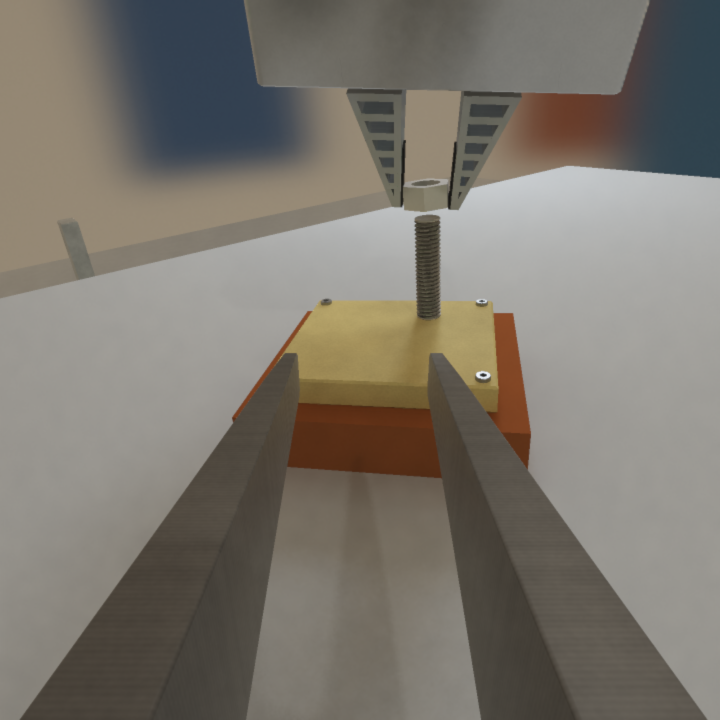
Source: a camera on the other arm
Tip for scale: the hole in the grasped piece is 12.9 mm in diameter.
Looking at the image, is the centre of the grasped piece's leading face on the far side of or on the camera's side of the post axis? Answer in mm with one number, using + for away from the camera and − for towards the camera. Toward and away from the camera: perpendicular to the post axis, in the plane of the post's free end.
6

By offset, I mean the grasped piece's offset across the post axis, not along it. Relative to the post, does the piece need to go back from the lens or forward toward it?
Forward toward the lens, 6 mm.
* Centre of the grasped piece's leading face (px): [426, 206]
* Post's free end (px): [427, 217]
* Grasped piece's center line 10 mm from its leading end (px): [425, 183]
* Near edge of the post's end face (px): [427, 220]
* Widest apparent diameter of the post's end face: 26 px
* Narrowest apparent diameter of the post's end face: 6 px
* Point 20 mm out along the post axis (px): [426, 170]
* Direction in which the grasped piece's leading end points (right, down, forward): [0.10, 0.88, 0.46]

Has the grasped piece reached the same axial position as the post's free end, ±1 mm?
No
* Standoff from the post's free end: 4 mm
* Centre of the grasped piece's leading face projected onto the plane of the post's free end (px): [426, 214]
